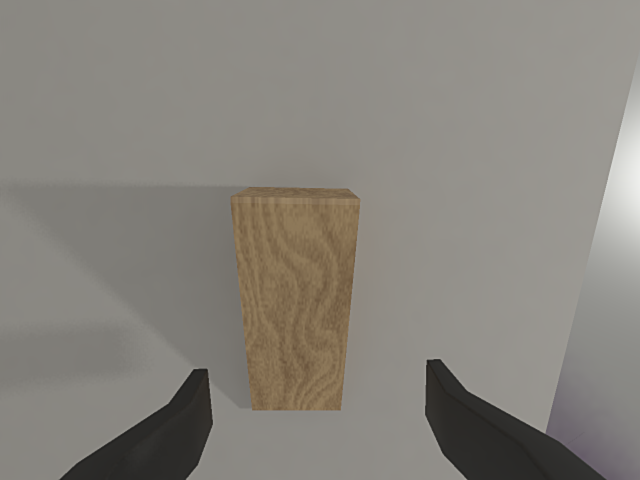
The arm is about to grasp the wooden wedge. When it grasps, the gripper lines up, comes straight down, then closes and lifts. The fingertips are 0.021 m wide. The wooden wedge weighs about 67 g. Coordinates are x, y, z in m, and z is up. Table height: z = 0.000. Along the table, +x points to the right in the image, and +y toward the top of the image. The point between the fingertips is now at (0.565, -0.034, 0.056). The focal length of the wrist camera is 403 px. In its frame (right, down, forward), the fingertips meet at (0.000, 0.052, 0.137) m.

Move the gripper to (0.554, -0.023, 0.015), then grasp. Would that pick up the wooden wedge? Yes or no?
Yes
